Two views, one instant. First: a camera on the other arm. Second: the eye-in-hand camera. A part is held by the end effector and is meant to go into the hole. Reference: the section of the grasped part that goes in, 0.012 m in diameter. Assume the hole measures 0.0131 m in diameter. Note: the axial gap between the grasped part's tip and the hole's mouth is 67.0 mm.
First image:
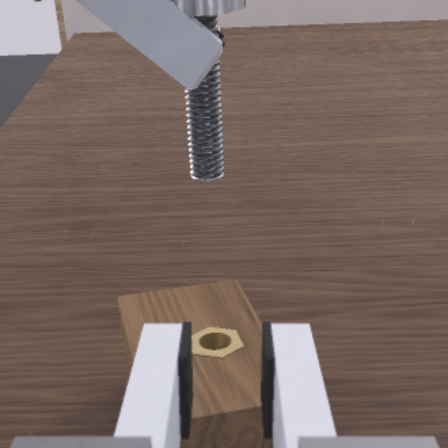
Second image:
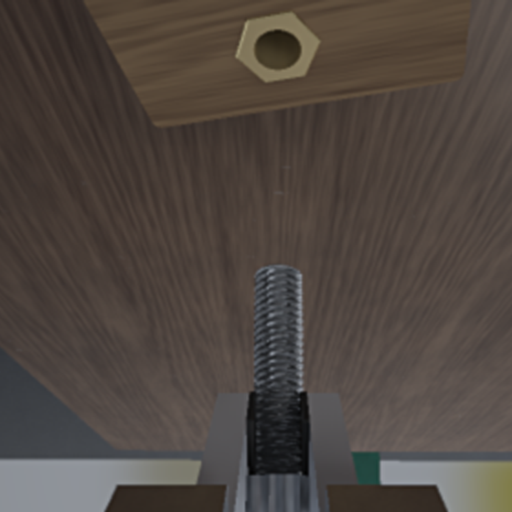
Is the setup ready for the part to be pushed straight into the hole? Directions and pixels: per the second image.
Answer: Yes. It's lined up and straight, so guide it straight in.
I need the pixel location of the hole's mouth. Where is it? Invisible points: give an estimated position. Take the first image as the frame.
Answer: (215, 341)
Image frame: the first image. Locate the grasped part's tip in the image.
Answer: (207, 175)
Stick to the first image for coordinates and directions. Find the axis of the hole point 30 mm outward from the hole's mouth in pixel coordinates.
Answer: (211, 272)
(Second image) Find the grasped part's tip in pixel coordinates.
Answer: (278, 274)
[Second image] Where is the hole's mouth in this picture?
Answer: (277, 50)
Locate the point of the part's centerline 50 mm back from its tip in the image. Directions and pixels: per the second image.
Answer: (278, 474)
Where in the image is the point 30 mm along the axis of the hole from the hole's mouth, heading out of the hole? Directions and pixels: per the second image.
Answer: (277, 145)
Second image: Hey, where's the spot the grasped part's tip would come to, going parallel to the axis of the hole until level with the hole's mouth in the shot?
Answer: (278, 50)
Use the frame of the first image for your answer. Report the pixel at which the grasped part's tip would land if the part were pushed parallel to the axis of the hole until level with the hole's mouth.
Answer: (215, 340)
